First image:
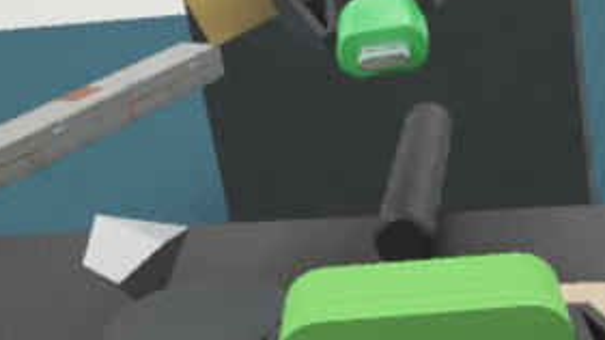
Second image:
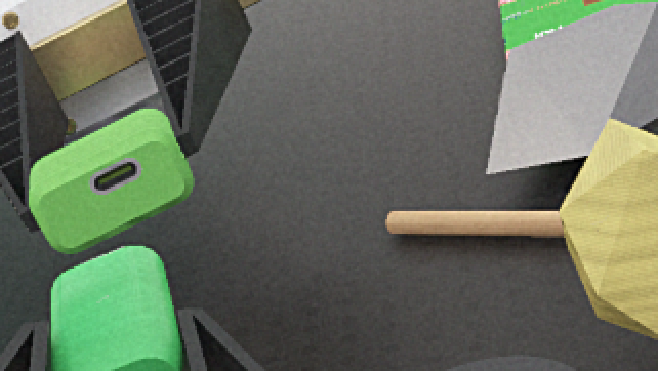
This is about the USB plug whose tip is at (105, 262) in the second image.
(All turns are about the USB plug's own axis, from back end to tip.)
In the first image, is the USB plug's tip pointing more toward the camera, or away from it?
Toward
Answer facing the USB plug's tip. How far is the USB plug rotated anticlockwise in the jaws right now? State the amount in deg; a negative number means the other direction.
-18
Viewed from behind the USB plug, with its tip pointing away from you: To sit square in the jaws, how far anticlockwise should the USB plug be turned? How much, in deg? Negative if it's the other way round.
-18
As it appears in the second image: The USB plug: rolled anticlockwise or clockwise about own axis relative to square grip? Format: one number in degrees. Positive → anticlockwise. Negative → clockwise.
18
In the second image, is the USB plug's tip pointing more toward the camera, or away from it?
Away
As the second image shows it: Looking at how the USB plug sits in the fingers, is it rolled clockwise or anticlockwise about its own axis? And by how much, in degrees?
Anticlockwise, 18°
